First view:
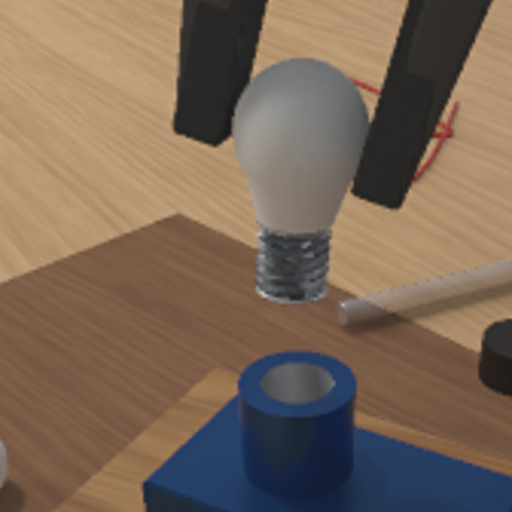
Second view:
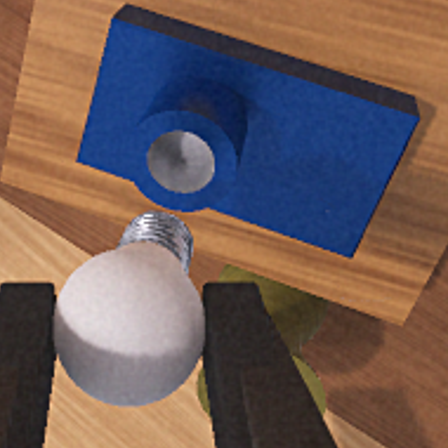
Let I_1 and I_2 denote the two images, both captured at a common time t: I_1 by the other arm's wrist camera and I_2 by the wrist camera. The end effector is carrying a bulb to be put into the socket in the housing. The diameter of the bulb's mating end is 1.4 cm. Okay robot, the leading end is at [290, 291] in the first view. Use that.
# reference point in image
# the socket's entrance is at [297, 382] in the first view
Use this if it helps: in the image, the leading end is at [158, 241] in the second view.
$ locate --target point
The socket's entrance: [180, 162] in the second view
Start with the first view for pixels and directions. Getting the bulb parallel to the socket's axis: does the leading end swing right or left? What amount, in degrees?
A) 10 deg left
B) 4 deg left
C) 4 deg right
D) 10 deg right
C
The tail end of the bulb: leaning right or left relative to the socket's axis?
Right
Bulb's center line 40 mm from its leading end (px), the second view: [114, 367]
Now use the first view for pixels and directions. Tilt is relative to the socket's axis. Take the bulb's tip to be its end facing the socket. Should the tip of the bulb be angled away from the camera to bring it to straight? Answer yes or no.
yes
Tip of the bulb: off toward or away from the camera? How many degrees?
Toward, 5°
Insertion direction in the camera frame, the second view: [0.25, -0.40, 0.88]
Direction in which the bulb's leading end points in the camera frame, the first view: [-0.06, 0.82, 0.56]
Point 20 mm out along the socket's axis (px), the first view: [296, 297]
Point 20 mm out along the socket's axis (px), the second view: [162, 207]
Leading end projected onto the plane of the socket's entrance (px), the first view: [292, 396]
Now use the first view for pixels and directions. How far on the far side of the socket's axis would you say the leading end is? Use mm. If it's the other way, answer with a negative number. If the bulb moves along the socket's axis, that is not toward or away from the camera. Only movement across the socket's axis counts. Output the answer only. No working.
-5.1
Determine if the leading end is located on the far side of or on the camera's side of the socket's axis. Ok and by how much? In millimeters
Camera's side, 5.1 mm
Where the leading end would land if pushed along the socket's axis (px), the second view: [181, 183]
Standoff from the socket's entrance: 24.1 mm
